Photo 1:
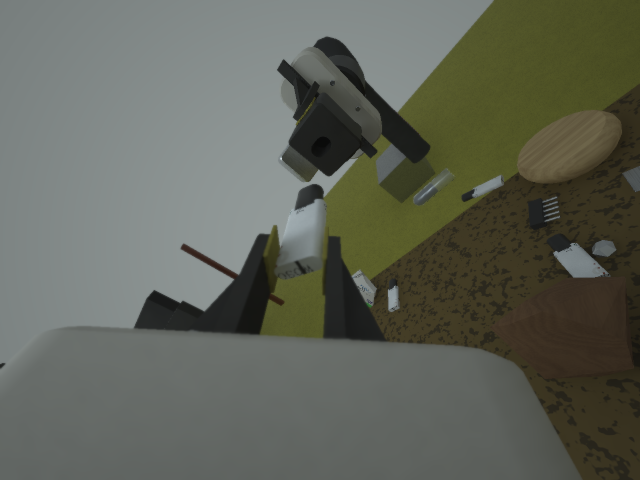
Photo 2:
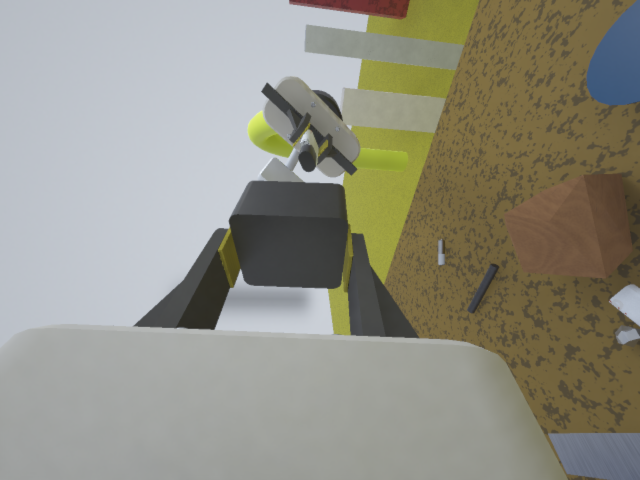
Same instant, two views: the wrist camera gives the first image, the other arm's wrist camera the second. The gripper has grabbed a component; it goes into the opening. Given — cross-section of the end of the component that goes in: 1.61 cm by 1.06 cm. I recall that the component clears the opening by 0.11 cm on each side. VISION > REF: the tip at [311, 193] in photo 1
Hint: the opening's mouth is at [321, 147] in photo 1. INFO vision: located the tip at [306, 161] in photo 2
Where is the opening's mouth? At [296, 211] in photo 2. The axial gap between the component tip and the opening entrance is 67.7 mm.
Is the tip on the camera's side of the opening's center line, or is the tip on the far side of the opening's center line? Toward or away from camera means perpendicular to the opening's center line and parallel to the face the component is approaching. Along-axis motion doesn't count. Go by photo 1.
camera's side
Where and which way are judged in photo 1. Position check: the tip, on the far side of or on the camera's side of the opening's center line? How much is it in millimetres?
camera's side, 2 mm
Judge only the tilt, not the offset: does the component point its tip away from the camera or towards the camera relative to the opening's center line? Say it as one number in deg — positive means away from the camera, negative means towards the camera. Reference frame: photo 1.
6
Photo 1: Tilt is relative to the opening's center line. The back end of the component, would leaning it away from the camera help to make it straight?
Yes
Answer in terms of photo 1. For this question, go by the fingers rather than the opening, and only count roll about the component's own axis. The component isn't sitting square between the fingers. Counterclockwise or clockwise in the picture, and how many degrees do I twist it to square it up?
Clockwise, 26°
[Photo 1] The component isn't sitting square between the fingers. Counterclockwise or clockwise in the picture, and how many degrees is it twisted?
Counterclockwise, 26°
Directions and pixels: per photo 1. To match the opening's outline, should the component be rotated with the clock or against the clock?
against
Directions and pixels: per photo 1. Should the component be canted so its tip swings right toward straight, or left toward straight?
Right
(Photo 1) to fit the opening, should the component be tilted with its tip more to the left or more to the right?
right
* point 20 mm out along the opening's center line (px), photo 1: [317, 158]
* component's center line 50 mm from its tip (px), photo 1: [301, 246]
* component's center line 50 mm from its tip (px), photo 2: [310, 145]
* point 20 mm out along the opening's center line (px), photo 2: [300, 192]
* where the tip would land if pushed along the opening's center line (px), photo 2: [298, 215]
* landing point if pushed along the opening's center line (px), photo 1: [323, 145]
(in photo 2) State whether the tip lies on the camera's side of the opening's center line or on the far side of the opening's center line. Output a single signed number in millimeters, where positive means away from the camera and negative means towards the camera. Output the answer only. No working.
2
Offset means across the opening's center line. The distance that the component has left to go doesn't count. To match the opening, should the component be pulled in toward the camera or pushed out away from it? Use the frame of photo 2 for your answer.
Pulled in
